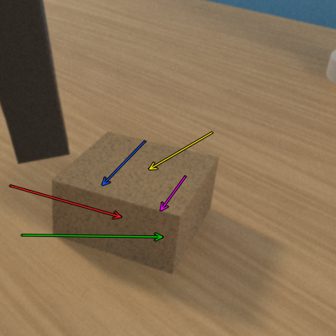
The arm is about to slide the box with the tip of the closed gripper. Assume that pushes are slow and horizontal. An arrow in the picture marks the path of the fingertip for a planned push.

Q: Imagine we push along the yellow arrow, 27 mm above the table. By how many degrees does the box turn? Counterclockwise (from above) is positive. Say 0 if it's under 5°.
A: 0
